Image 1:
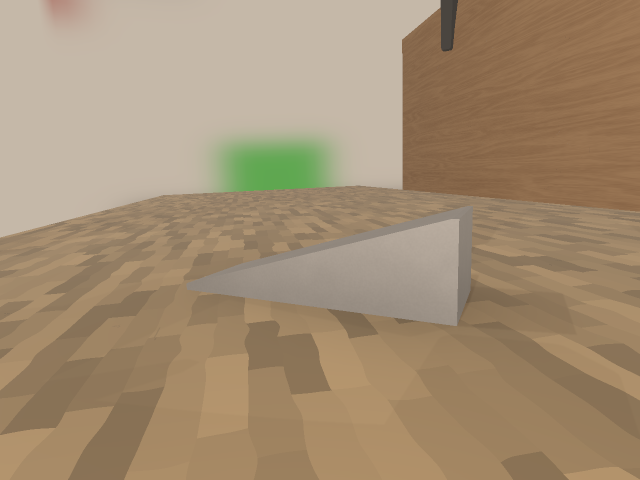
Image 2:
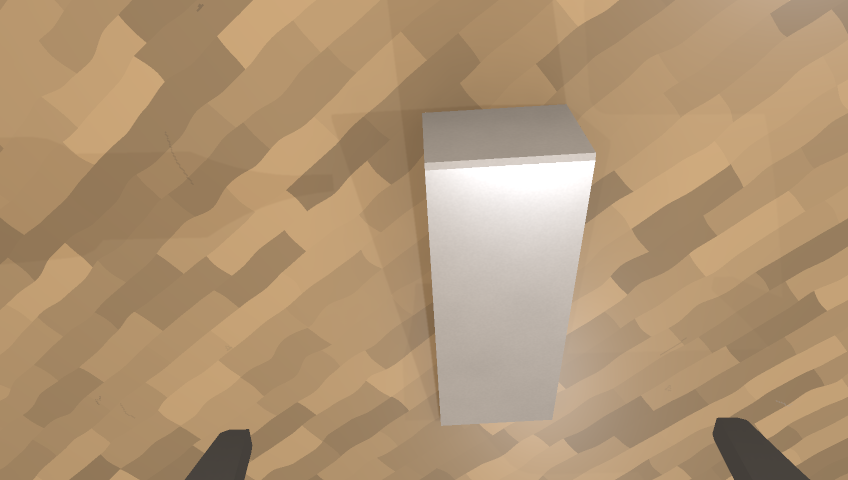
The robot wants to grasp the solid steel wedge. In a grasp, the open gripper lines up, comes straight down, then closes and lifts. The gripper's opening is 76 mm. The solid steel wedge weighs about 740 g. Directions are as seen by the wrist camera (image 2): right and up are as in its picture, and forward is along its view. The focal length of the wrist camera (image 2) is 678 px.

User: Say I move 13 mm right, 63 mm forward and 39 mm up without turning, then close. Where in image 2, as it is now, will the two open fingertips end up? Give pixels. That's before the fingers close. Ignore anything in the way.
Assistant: [363, 211] and [659, 205]

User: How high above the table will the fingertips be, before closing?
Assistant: 31 mm

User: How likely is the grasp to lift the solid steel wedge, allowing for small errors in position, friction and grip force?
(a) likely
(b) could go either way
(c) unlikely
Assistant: b

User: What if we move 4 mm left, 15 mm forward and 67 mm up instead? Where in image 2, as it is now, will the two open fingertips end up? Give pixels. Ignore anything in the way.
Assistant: [251, 54] and [659, 46]

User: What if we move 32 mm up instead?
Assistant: [250, 242] and [714, 231]

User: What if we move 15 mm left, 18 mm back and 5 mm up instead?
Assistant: [104, 443] and [661, 429]

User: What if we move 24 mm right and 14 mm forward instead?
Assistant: [401, 415] and [813, 405]

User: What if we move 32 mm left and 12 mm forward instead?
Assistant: [91, 417] and [510, 407]

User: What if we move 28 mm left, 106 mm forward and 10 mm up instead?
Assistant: [248, 307] and [485, 302]
